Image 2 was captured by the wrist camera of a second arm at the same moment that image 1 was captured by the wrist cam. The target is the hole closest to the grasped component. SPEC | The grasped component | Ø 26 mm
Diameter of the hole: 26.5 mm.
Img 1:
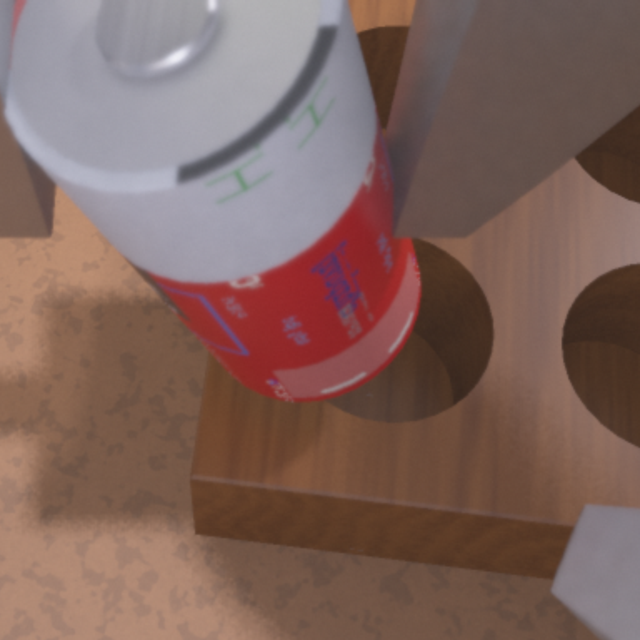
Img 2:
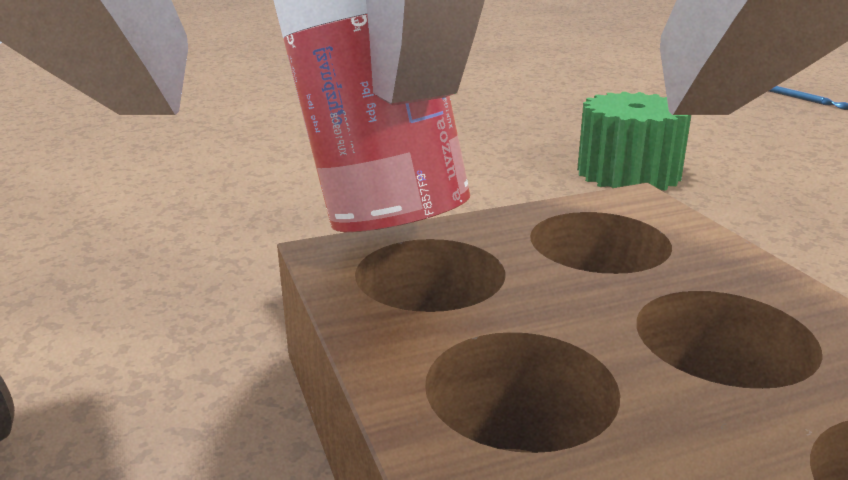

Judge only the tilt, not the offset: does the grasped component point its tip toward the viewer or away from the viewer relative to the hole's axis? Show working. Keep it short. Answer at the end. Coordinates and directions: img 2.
If it were straight, the grasped component would be seen about 66° from end-on
It's seen about 80° from end-on
Its tail end leans 80 - 66 = 14° away from the viewer, so its tip points toward the viewer
=> Toward
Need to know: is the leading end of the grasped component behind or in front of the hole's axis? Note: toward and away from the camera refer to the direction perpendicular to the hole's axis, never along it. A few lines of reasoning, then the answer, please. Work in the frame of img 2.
Img 2: tip at (401,212), hole at (430,272)
Img 1: tip at (309,297), hole at (387,323)
Let g be the gap along the axis, d the offset away from img 2's camera, and s the offset to the right in img 2
s ≈ -5.1 mm
In img 2 it looks 11.0 mm out along the axis: 0.88 g + 0.48 d + 0.01 s = 11.0
In img 1 it looks -9.6 mm across the axis (right is positive): -0.99 d + 0.11 s = -9.6
Solving: g = 7.6 mm, d = 9.1 mm
=> Behind
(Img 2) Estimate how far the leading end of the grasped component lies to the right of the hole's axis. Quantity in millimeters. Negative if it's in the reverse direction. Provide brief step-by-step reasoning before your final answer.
Tip at (401,212), hole at (430,272)
Gap along the axis ≈ 7.6 mm
Pushed straight in, it lands at (401,249)
Its miss has a component of 27.9 px to the left
Scale that way ≈ 5.5 px/mm
Offset = 27.9 / 5.5 = 5.1 mm
=> -5.1
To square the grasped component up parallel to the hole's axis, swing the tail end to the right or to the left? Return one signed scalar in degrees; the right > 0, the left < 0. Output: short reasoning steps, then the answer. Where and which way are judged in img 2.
Tip at (401,212)
30 mm back along its center line: (362,46)
If it were straight, that would be at (397,46)
The difference has a component of 36.3 px to the left
At about 5.9 px/mm, that's 36.3 / 5.9 = 6.2 mm
Its tail end leans asin(6.2 / 30) = 12° that way, so its tip points to the right
=> 12
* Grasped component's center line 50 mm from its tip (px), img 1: (159,23)
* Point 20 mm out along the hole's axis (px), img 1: (417,237)
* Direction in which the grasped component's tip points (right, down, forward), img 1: [0.29, 0.29, 0.91]
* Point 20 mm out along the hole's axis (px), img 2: (429,165)
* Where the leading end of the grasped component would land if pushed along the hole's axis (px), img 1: (304,326)
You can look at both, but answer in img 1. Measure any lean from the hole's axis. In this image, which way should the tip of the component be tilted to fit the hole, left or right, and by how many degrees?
Left, 15 degrees
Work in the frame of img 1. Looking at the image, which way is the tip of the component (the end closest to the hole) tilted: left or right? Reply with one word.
right
